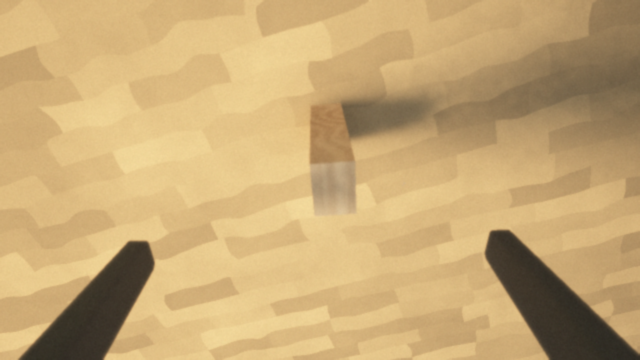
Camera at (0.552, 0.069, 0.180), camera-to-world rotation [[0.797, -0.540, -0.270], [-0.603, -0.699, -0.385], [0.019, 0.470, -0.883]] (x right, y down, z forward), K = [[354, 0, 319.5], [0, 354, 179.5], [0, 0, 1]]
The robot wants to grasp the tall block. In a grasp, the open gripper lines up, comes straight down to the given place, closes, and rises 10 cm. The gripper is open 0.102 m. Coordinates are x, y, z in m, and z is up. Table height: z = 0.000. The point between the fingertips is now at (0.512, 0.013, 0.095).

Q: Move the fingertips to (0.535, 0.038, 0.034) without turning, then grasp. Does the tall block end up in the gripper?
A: No

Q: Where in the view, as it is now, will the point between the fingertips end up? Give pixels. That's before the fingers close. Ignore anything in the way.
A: (323, 88)

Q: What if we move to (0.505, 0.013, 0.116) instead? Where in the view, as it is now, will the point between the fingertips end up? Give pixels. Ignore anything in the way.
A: (299, 314)
